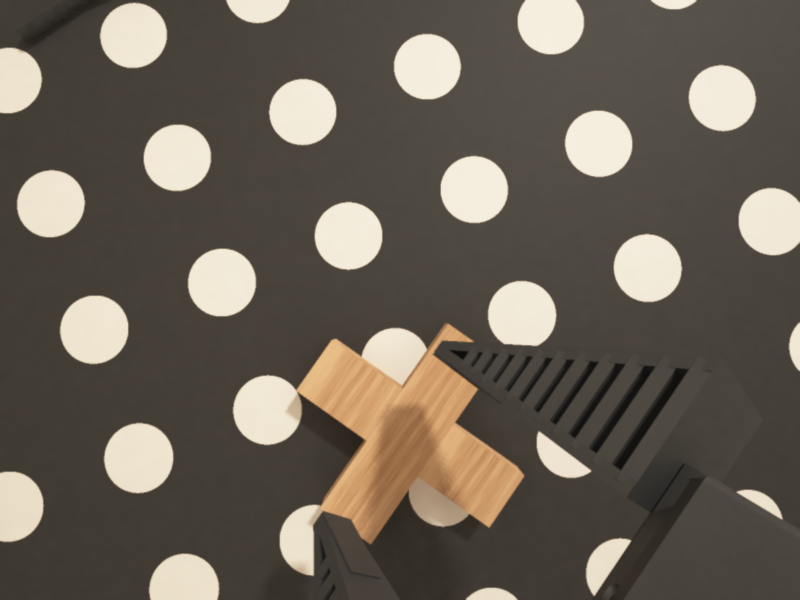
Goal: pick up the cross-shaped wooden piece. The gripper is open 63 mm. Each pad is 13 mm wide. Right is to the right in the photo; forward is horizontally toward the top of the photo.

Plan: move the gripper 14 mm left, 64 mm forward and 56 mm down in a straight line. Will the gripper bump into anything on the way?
Yes
